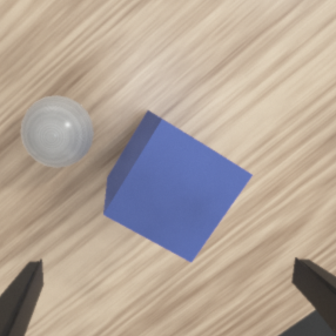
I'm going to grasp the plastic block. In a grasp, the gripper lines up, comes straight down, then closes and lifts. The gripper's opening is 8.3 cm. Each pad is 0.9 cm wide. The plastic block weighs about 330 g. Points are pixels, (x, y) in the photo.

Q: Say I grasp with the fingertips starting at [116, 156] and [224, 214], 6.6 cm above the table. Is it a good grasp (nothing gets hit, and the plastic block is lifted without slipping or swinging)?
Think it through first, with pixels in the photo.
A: Way in: clear.
The fingers overlap it by 2.1 cm from their tips.
Width at the pads: 6.3 cm
Once gripped, the pads press on it head-on.
Weight: about 330 g
Center of mass: [166, 176], 0.1 cm horizontally from the middle of where it's gripped
The pads can hold that.
Answer: Yes.
